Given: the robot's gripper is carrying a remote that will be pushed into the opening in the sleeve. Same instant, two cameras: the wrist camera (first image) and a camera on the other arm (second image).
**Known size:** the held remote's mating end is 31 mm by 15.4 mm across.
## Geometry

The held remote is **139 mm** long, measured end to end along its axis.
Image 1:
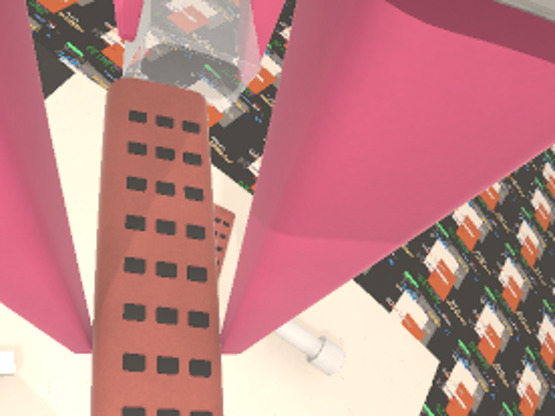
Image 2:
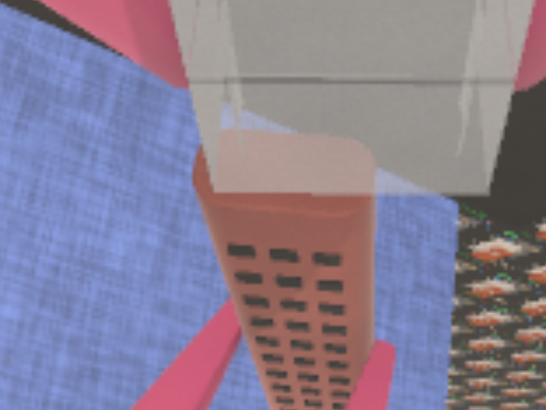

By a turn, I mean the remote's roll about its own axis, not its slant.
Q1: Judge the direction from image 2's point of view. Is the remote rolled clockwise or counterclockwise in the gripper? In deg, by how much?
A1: 17° counterclockwise
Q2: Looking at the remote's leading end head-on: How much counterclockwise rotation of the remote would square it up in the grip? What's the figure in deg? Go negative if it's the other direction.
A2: -17
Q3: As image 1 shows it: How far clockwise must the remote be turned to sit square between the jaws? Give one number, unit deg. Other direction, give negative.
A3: -17
